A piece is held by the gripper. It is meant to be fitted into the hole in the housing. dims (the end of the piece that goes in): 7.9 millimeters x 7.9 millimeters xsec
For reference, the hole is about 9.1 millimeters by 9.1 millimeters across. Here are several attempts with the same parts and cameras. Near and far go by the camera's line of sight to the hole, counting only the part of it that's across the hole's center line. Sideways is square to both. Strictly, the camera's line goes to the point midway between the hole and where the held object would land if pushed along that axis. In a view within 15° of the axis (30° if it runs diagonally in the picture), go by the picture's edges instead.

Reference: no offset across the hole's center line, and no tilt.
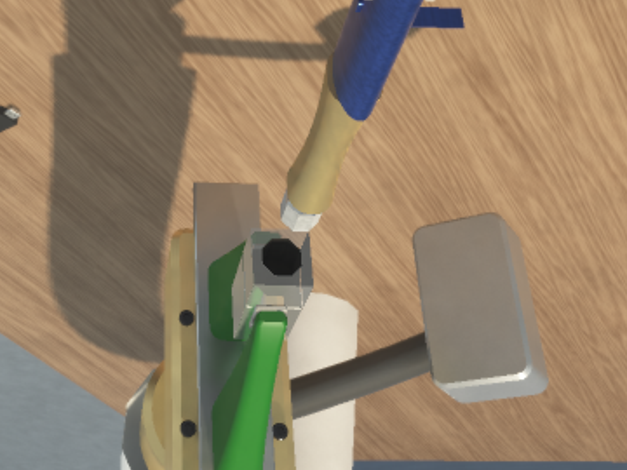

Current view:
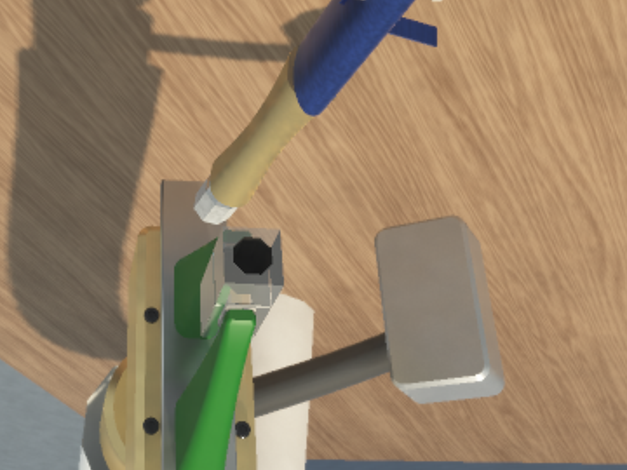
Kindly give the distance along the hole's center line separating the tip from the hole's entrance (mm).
26 mm

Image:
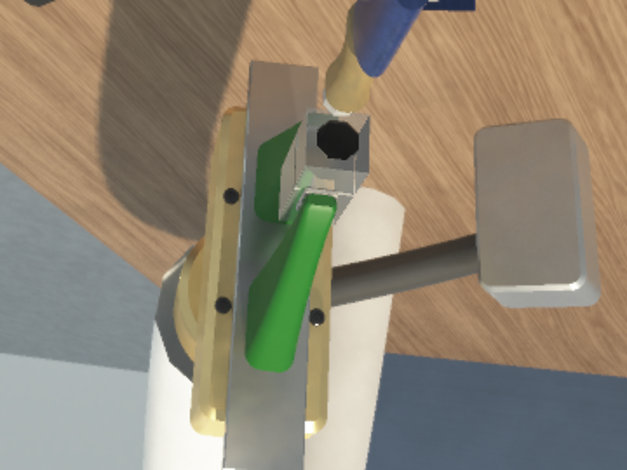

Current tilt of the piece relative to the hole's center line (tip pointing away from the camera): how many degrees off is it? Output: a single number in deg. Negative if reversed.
13

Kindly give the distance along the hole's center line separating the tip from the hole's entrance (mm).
1 mm

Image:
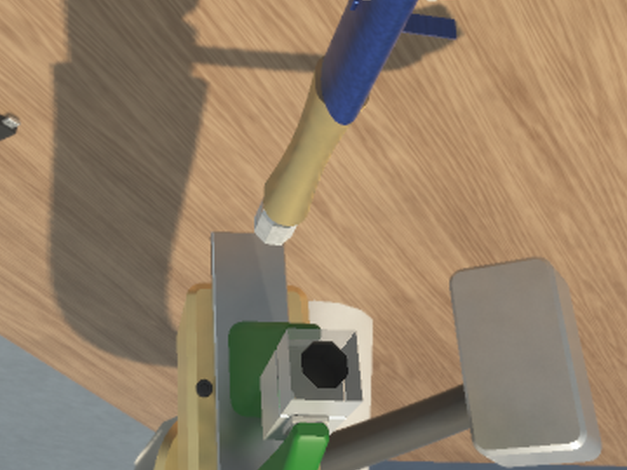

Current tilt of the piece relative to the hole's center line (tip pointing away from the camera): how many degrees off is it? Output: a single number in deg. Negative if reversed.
-5

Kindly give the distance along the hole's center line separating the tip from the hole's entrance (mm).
1 mm

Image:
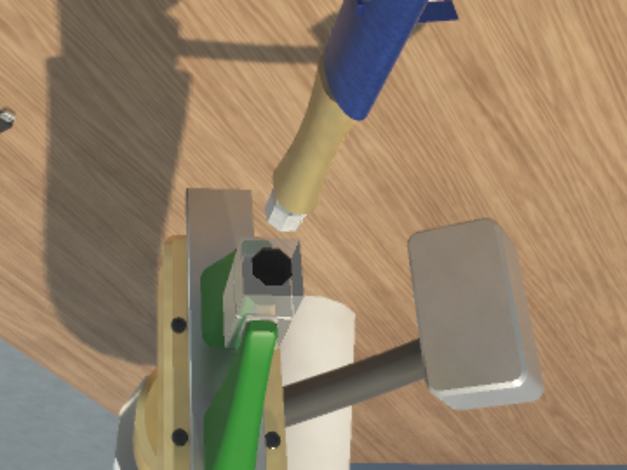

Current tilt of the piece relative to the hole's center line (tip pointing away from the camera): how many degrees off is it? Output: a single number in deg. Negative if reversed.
-1

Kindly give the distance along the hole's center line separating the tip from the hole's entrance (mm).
23 mm

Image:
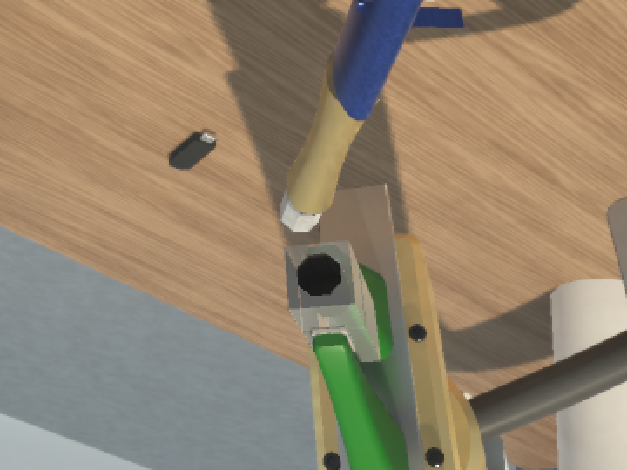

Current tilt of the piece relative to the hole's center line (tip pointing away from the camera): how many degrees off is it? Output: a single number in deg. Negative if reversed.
7

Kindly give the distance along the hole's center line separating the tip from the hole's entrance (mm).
6 mm

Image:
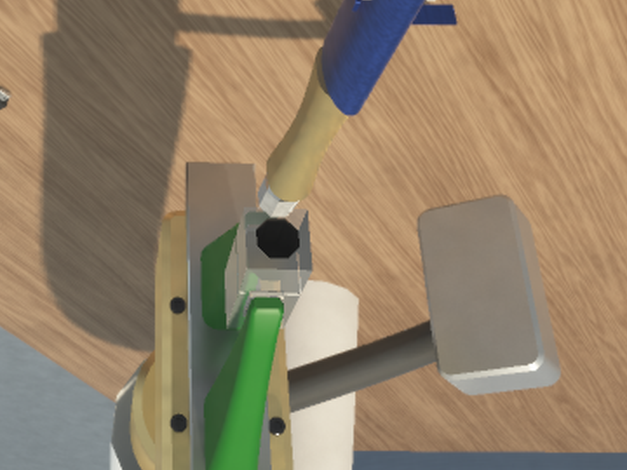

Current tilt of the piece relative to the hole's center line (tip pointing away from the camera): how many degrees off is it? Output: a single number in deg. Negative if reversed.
0

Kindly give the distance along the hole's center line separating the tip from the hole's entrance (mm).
3 mm

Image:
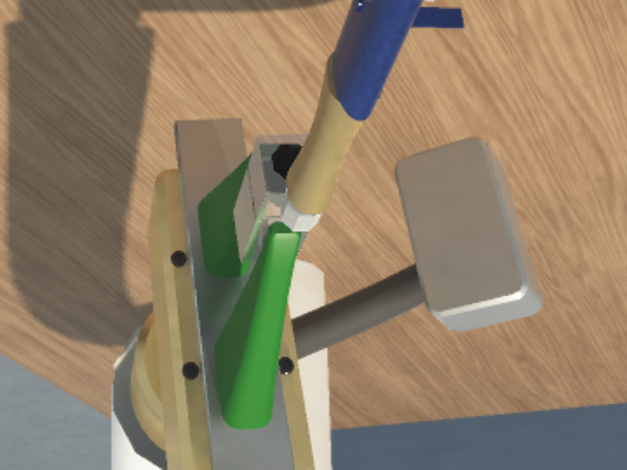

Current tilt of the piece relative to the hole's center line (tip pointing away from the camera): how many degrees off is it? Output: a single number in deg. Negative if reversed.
1

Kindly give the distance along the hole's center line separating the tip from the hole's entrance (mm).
0 mm
